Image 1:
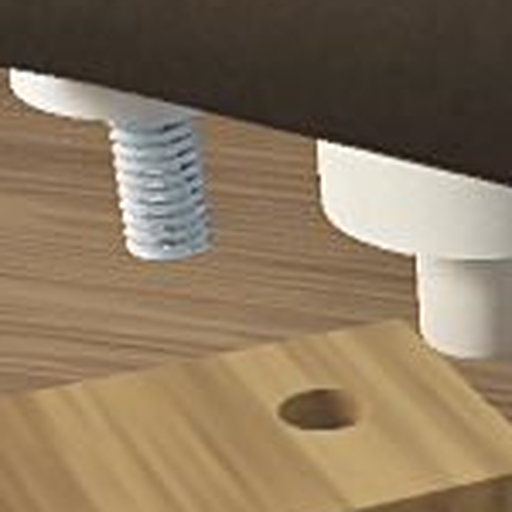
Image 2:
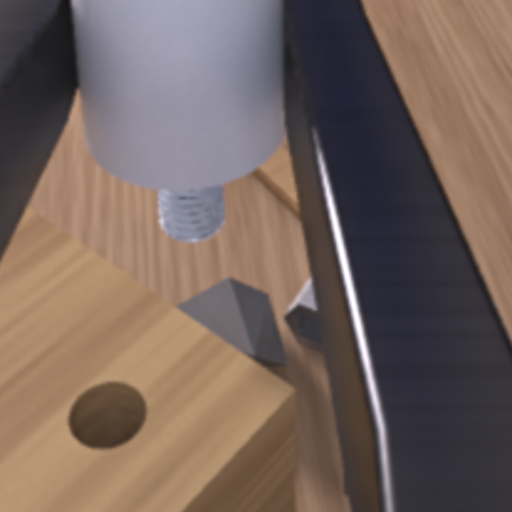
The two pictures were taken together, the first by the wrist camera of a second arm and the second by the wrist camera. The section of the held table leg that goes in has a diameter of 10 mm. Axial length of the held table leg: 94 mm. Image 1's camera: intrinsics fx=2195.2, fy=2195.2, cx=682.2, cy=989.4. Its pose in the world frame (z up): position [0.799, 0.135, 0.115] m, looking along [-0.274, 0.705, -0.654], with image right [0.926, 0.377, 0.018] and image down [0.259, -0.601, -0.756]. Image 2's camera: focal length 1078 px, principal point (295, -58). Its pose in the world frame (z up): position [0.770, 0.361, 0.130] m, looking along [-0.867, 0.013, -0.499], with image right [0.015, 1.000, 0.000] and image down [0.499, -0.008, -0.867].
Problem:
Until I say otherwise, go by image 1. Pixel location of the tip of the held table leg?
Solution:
(169, 245)

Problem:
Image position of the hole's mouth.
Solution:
(324, 409)

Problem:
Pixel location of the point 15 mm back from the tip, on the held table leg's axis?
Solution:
(151, 116)

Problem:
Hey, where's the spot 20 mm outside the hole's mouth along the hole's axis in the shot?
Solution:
(307, 237)

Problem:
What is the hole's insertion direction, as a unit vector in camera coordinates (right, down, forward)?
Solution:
[-0.02, 0.76, 0.65]

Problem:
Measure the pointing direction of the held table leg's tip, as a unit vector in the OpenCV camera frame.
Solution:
[-0.02, 0.76, 0.65]

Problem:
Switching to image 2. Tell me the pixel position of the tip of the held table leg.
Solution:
(192, 220)

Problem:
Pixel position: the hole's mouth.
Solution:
(107, 414)

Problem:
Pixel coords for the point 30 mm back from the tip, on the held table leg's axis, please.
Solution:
(182, 60)

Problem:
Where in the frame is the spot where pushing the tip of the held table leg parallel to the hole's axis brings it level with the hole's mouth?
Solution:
(196, 271)

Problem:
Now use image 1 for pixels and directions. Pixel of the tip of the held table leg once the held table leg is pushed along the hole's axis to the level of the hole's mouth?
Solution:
(181, 334)

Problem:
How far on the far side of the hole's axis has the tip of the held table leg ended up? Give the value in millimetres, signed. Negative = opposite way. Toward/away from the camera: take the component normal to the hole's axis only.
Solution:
+23

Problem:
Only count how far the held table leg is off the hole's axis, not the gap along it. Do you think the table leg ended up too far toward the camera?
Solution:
No

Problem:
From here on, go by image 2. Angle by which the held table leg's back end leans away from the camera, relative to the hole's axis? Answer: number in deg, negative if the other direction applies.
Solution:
0
